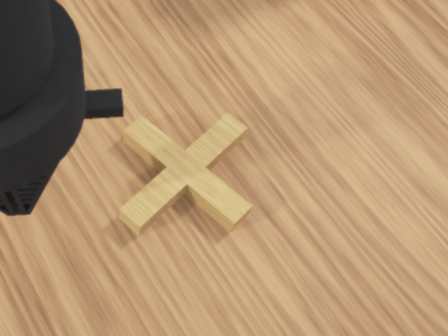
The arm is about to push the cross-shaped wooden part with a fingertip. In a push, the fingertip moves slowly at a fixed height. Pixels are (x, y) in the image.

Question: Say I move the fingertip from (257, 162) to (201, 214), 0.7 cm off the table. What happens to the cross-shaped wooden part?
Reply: It slides, and turns clockwise by about 35° (seen from above).
